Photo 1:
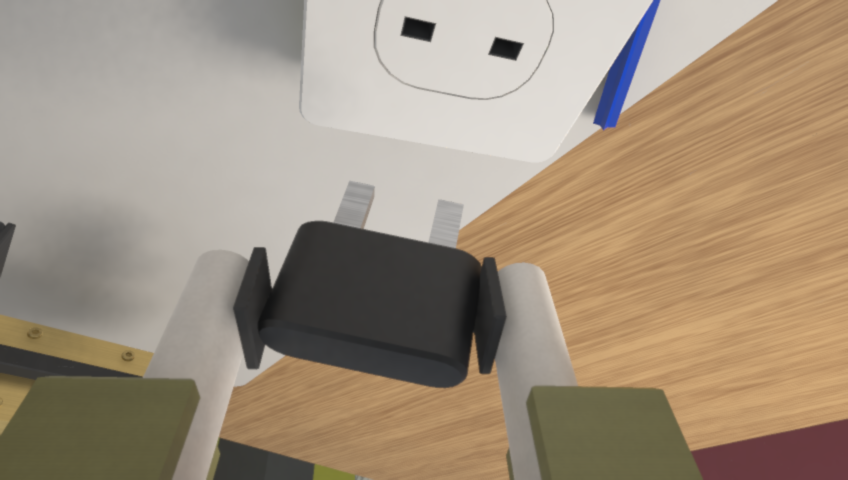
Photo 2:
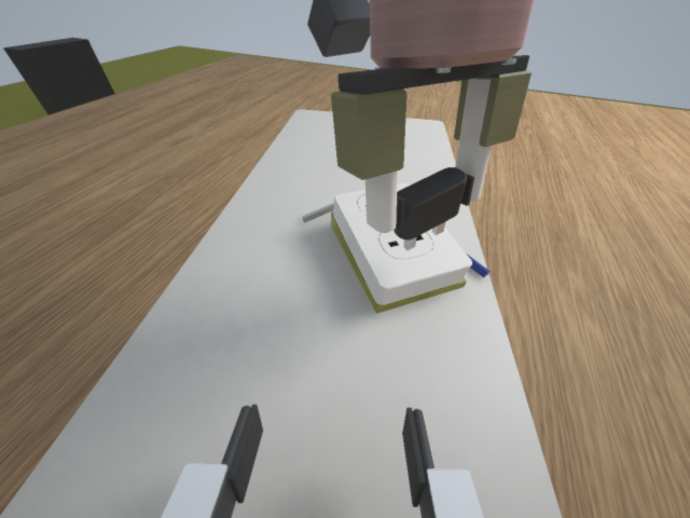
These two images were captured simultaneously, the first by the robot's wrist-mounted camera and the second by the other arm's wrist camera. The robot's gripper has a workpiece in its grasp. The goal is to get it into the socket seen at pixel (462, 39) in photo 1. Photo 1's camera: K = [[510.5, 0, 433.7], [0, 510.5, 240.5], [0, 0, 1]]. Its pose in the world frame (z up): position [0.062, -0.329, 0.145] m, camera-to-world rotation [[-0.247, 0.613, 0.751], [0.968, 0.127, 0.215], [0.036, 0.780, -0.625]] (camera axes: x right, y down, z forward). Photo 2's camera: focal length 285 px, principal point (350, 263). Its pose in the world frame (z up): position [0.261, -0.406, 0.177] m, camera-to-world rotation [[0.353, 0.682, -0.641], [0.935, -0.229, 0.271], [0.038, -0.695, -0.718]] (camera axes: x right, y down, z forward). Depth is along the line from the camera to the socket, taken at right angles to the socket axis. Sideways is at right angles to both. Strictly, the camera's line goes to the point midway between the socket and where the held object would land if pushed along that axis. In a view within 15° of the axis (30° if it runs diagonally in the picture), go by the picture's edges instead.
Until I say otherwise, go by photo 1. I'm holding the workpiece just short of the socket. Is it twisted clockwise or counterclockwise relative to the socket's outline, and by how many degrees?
Counterclockwise, 8 degrees.
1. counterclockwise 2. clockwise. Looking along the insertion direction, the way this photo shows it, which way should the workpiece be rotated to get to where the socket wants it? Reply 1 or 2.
2
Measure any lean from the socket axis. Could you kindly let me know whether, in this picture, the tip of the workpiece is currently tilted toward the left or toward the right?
The tip is tilted toward the right.
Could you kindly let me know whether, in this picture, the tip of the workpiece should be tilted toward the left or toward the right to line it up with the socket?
The tip should be tilted toward the left.
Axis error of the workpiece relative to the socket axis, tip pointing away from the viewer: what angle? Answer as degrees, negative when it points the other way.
3
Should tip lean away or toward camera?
toward
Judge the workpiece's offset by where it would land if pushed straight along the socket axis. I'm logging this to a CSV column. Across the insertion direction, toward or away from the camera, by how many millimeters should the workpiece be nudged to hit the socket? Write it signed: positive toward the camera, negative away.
22.9
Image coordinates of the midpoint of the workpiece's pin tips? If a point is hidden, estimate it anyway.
(406, 196)
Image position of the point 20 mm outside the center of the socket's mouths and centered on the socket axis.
(467, 95)
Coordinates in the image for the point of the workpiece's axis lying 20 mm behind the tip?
(387, 262)
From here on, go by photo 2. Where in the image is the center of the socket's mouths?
(406, 240)
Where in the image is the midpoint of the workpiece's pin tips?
(423, 239)
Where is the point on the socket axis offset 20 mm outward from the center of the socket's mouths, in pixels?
(412, 221)
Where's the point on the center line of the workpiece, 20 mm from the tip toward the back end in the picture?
(426, 217)
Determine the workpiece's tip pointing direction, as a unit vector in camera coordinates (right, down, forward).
[0.12, 0.58, 0.80]
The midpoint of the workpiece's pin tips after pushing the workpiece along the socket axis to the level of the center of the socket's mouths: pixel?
(413, 268)
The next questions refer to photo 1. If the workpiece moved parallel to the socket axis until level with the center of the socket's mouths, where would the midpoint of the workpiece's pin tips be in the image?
(408, 114)
